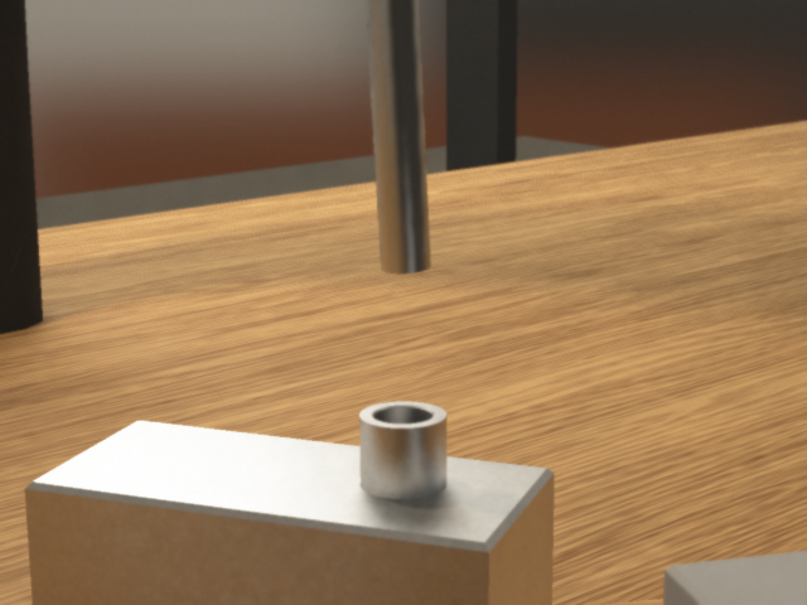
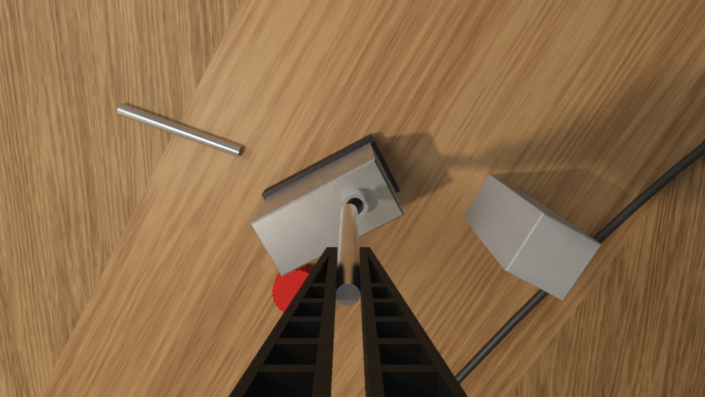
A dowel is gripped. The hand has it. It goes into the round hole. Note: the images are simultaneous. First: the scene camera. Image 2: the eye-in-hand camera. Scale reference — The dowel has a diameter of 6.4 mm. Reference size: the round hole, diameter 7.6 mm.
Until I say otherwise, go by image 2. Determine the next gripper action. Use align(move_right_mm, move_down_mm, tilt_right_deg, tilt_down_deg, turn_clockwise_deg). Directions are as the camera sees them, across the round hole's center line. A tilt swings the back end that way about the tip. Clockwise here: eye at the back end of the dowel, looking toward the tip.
align(2.5, 2.9, 0, -3, 0)
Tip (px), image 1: (405, 267)
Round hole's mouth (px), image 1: (403, 414)
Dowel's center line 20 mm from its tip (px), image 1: (397, 110)
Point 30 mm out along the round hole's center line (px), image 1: (401, 181)
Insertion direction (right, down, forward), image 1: [0.01, 0.97, 0.24]
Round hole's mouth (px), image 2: (355, 206)
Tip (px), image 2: (349, 211)
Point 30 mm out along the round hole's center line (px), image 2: (356, 227)
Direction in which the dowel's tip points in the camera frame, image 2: [0.01, -0.29, 0.96]
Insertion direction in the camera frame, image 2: [0.00, -0.24, 0.97]
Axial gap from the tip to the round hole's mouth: 18.3 mm
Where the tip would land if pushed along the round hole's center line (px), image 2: (349, 200)
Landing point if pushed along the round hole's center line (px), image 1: (406, 405)
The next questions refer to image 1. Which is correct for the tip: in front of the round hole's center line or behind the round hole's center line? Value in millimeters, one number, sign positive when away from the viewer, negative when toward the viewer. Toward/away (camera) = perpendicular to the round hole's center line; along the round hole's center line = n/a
3.8
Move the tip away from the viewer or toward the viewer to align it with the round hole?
Toward
